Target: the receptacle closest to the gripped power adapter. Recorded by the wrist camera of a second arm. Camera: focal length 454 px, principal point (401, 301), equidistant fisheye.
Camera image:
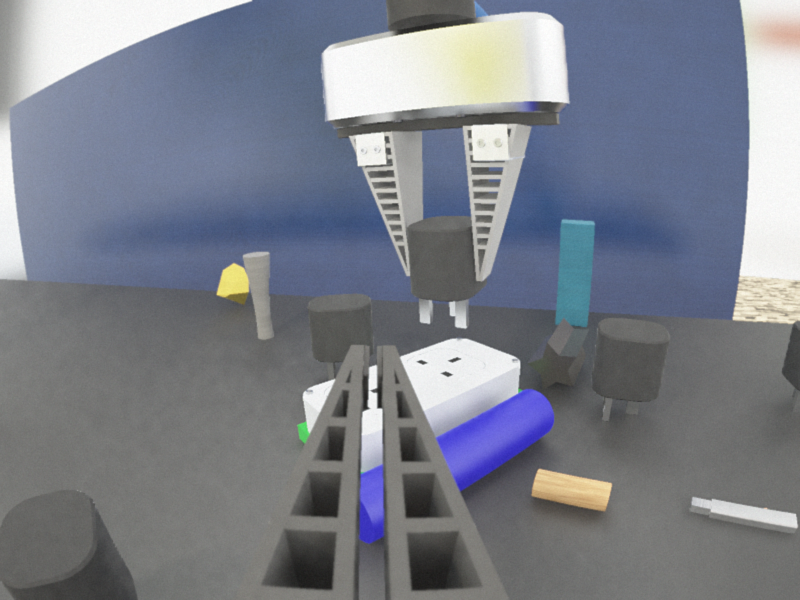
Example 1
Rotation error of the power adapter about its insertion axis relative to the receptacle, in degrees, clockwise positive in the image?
-23
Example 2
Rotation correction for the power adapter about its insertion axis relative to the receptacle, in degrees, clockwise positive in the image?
+23
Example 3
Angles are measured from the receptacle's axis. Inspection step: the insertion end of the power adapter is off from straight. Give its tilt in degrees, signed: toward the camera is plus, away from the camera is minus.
-2°
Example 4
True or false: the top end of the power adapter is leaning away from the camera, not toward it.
False
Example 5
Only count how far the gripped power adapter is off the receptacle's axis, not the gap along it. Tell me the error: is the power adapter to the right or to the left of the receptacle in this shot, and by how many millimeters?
To the right, 2.8 millimeters
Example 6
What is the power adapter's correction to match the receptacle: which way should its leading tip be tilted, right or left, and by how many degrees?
Left, 2 degrees
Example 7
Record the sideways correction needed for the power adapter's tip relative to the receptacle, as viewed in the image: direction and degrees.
Left, 2°
